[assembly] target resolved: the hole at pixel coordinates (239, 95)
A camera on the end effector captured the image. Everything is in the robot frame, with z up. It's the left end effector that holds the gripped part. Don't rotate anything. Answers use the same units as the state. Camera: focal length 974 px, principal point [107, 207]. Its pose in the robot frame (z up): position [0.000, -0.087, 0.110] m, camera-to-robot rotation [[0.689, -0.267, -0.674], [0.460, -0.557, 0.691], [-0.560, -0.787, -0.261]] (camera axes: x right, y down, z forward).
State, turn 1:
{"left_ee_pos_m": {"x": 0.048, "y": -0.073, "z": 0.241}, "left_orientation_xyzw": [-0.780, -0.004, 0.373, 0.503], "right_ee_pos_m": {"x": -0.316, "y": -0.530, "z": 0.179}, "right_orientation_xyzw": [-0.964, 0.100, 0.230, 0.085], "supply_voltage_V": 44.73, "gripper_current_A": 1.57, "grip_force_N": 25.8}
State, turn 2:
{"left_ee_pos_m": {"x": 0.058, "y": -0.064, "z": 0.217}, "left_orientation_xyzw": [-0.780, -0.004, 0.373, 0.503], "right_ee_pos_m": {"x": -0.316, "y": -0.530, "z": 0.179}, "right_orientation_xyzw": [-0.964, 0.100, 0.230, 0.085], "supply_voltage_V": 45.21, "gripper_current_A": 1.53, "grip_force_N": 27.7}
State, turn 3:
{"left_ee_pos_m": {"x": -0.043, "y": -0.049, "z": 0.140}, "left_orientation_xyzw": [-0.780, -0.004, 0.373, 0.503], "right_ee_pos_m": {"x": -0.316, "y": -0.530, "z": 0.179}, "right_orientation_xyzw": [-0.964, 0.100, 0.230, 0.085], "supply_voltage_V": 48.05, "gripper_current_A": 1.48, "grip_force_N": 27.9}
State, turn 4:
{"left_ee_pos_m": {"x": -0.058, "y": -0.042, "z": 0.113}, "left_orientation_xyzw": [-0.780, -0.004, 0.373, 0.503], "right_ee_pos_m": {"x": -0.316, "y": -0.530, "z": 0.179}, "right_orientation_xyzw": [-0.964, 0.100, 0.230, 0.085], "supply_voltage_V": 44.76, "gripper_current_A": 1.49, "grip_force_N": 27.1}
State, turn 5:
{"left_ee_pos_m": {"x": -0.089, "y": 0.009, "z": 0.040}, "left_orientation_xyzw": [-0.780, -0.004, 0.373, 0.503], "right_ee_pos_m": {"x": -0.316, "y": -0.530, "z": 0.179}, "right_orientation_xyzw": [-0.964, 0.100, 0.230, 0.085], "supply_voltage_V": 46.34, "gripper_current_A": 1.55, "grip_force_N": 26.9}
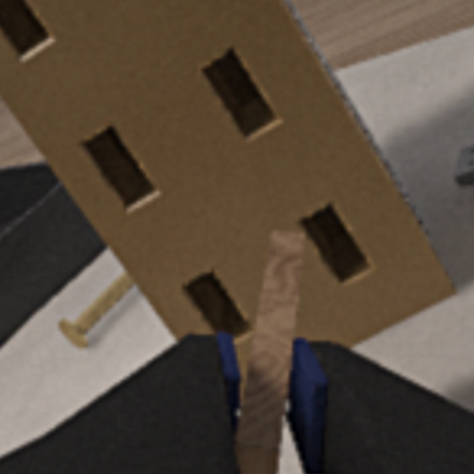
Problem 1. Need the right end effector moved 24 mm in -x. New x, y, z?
{"x": -0.340, "y": -0.530, "z": 0.179}
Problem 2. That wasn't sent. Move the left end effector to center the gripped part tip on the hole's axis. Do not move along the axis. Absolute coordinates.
{"x": -0.083, "y": 0.012, "z": 0.064}
